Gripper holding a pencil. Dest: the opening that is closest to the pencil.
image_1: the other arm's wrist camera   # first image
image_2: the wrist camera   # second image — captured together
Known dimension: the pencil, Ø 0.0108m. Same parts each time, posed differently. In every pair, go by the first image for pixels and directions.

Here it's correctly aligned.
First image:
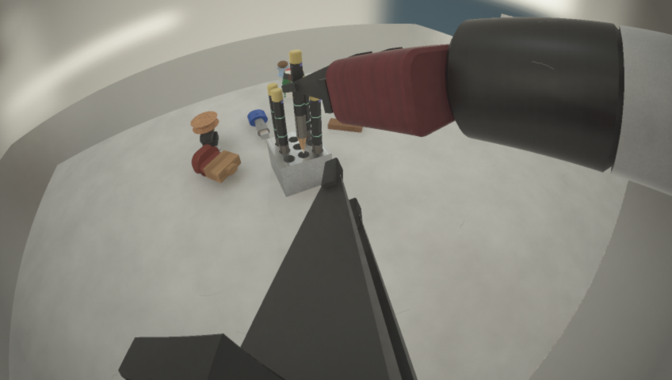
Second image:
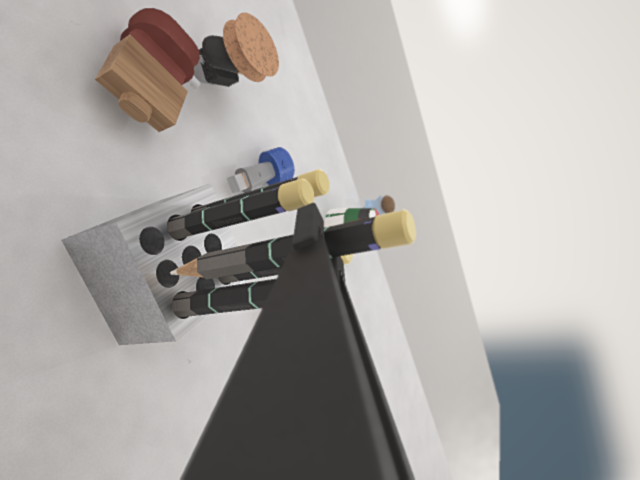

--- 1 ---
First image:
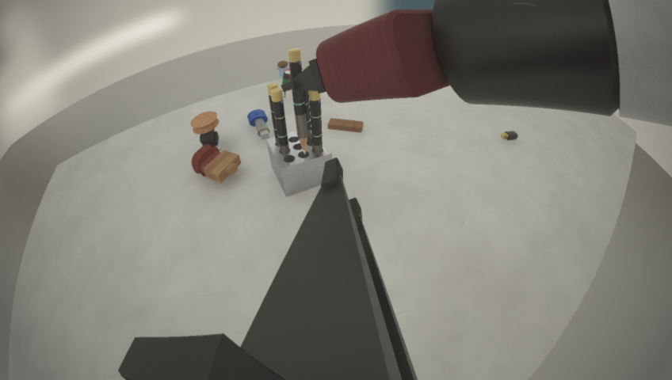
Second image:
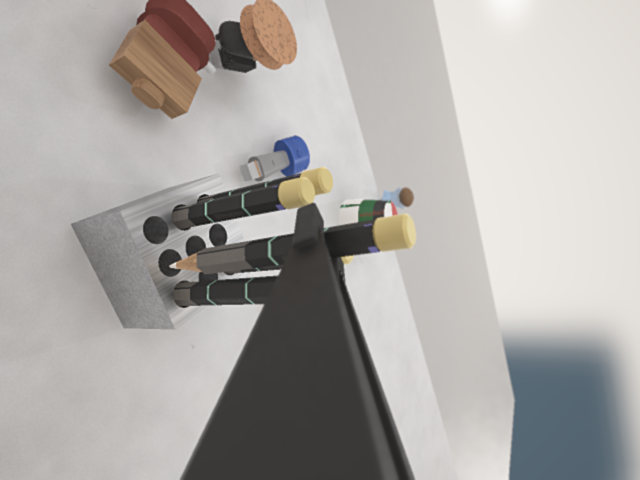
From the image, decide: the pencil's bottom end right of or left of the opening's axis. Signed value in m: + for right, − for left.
0.0014
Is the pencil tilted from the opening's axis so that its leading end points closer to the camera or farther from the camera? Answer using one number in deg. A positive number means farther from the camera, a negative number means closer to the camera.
-3.4
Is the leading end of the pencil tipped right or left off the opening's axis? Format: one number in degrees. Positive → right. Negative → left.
1.3
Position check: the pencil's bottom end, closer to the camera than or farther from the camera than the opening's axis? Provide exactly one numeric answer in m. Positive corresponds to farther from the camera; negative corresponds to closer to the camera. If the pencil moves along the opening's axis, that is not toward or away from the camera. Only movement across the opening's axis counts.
-0.0022
